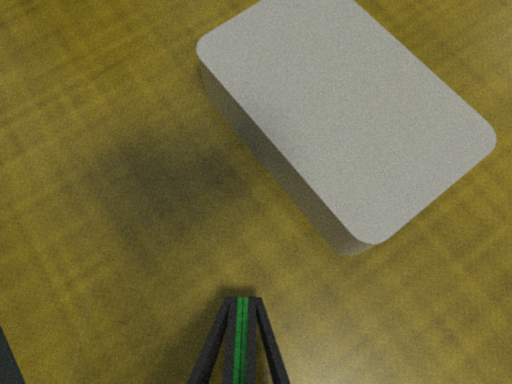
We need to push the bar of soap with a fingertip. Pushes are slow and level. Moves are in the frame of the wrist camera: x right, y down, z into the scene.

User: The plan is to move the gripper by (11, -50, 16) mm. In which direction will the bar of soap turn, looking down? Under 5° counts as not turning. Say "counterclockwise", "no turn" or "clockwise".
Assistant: clockwise

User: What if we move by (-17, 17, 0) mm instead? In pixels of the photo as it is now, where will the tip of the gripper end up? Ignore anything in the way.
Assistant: (181, 364)
